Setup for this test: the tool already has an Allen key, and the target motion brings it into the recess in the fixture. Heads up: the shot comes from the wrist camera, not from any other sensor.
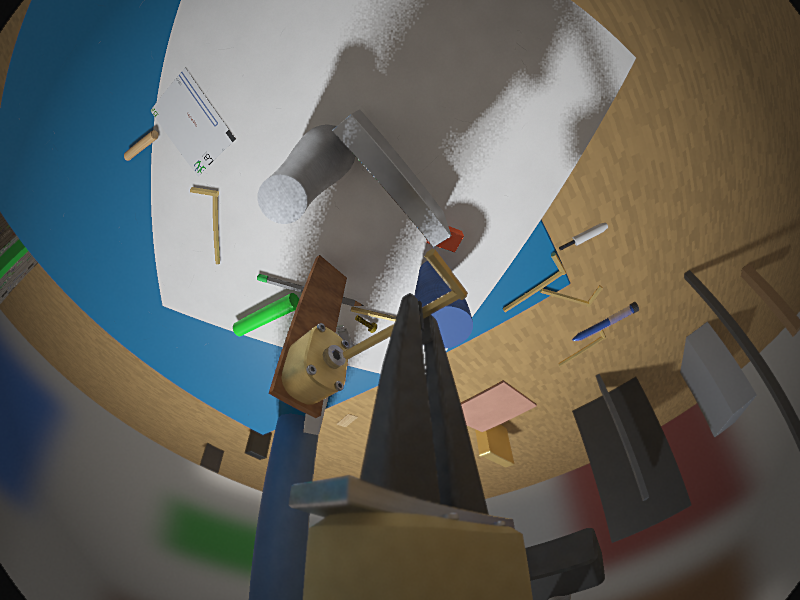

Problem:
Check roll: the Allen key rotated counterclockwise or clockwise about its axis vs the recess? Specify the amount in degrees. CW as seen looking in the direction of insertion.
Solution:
Can't tell exactly from this view: somewhere between 24 degrees clockwise and 13 degrees counterclockwise. A closer look or another angle would help.
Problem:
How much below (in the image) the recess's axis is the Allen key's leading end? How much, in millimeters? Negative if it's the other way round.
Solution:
3.0
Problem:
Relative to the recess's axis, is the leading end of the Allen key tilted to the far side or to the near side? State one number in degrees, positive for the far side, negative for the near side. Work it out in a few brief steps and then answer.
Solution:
Leading end at (345, 355)
50 mm back along its center line: (414, 317)
If it were straight, that would be at (410, 314)
The difference has a component of 2.1 px to the far side
At about 0.8 px/mm, that's 2.1 / 0.8 = 2.6 mm
Its back end leans asin(2.6 / 50) = 3° that way, so its leading end points to the near side
Final answer: -3
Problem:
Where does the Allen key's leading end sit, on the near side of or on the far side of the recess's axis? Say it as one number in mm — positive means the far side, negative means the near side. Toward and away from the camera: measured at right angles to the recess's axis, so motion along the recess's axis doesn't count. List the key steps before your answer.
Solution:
Leading end at (345, 355), recess at (337, 355)
Gap along the axis ≈ 3.3 mm
Pushed straight in, it lands at (342, 357)
Its miss has a component of 2.6 px to the far side
Scale that way ≈ 1.07 px/mm
Offset = 2.6 / 1.07 = 2.4 mm
Final answer: 2.4
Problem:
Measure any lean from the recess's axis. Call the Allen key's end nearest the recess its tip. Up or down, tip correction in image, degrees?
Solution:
Down 3°
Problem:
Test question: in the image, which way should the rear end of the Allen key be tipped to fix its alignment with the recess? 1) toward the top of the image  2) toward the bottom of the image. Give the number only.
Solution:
1
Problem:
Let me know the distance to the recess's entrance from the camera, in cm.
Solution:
18.1 cm
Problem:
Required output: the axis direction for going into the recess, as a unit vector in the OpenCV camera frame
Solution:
[-0.76, 0.51, 0.40]
